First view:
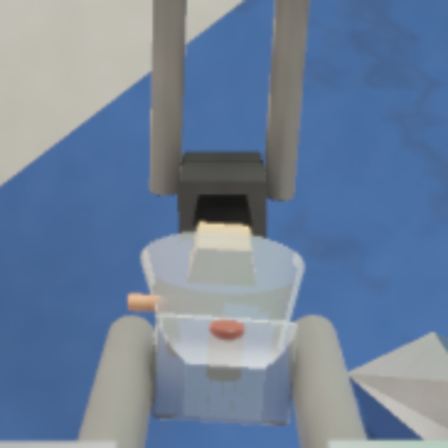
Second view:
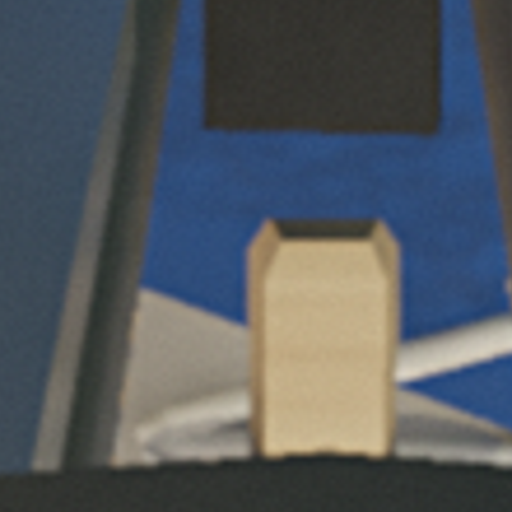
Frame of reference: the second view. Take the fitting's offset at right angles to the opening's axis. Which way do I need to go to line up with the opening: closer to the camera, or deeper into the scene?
Closer to the camera.
